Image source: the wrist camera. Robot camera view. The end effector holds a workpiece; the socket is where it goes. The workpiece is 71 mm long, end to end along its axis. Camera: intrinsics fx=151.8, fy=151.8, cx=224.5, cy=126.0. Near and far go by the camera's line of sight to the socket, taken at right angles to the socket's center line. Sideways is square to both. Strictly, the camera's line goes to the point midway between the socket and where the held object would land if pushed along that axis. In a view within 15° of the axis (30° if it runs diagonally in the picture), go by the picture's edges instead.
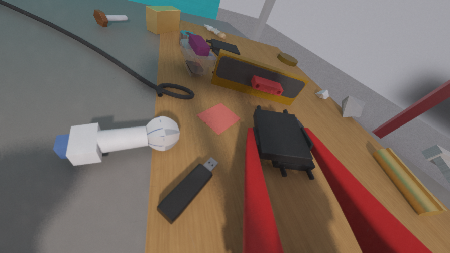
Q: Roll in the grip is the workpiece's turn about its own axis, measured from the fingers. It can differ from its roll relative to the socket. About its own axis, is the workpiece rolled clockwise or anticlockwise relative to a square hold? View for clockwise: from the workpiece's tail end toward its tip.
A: Clockwise
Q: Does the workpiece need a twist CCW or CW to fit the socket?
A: It needs a 9° twist CW.
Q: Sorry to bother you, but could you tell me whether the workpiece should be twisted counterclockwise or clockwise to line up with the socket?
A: Clockwise
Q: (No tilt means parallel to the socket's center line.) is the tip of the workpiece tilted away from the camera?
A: yes
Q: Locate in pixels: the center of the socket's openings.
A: (268, 89)
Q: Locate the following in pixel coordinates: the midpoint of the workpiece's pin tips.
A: (271, 108)
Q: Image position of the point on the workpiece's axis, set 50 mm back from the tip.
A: (280, 140)
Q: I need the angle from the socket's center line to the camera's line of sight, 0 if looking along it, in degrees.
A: 35 degrees
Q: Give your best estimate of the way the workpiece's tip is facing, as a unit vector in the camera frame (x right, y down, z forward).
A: [0.05, -0.70, 0.71]
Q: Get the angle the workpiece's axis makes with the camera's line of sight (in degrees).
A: 40 degrees
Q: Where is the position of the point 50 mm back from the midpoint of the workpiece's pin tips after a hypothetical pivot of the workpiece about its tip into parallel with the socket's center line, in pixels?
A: (282, 141)
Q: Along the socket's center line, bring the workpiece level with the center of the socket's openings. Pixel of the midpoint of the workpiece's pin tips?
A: (265, 90)
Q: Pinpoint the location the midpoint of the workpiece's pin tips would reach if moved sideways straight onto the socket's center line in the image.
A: (274, 107)
